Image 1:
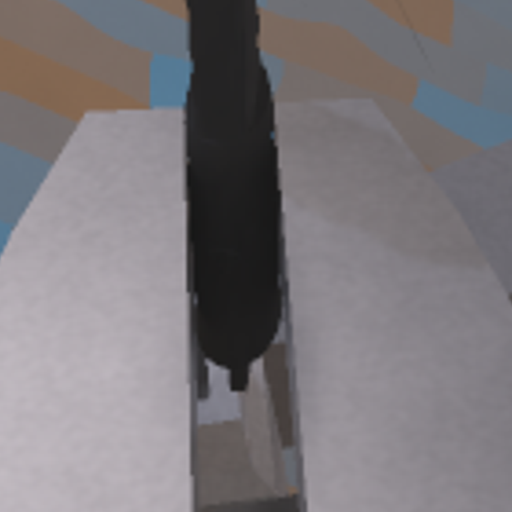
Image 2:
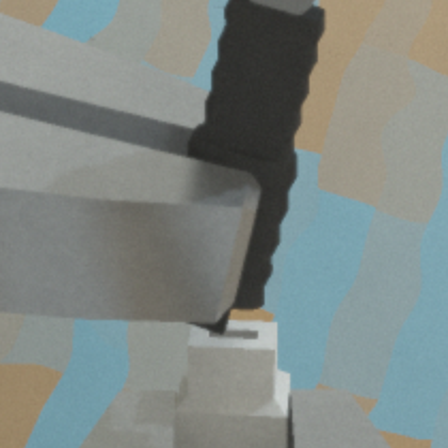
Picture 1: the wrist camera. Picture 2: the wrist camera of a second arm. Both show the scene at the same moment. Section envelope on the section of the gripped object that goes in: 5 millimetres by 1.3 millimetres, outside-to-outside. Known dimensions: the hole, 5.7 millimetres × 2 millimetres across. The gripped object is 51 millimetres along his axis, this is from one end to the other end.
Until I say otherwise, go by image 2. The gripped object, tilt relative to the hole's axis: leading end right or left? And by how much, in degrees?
Left, 11°

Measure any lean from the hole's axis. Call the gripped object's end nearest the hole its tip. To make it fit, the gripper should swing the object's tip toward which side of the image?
Right

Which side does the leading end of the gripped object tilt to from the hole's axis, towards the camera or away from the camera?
Away

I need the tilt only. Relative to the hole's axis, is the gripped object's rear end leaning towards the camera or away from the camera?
Towards

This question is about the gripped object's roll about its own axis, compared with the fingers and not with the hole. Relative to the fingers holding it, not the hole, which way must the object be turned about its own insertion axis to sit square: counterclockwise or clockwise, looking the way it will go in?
Counterclockwise

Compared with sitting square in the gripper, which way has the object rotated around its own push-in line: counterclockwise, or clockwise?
It has rotated clockwise, by 8 degrees.

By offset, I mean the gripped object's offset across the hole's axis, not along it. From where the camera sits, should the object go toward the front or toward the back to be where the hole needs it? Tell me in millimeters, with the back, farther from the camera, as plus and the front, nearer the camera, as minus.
+3.4 mm

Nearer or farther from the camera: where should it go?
farther

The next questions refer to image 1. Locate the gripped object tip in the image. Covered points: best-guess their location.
(242, 368)

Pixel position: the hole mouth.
(194, 367)

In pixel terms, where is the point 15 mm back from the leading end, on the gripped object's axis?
(233, 202)

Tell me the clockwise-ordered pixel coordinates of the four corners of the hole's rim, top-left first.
(178, 337), (204, 333), (210, 398), (184, 402)

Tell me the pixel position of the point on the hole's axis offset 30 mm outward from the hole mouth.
(126, 98)

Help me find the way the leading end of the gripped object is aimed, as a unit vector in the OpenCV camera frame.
[0.05, 0.90, 0.43]

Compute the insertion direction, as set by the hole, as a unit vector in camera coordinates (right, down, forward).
[0.15, 0.78, 0.61]

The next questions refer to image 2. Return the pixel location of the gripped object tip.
(203, 325)

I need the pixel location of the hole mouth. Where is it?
(233, 333)

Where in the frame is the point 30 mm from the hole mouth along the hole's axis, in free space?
(231, 87)

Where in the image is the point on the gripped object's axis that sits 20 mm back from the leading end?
(238, 174)

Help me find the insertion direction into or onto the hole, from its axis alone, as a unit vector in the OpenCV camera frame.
[0.01, 0.92, 0.38]

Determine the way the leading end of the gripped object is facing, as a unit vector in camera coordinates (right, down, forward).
[-0.19, 0.85, 0.50]

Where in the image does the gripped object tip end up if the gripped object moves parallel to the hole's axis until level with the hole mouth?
(204, 349)

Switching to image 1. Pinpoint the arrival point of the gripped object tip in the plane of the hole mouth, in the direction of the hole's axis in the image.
(247, 394)
